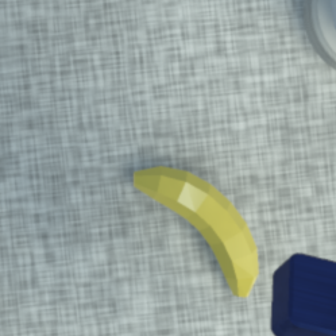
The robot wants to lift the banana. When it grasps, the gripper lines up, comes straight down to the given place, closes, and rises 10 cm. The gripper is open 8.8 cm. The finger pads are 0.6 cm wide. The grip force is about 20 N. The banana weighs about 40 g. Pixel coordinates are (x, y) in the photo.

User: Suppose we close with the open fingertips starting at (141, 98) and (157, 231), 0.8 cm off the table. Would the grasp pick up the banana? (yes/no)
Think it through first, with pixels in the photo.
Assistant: Way in: clear.
The fingers overlap it by 1.1 cm from their tips.
They meet a corner or a slope.
That's too steep for friction to hold.
Answer: no
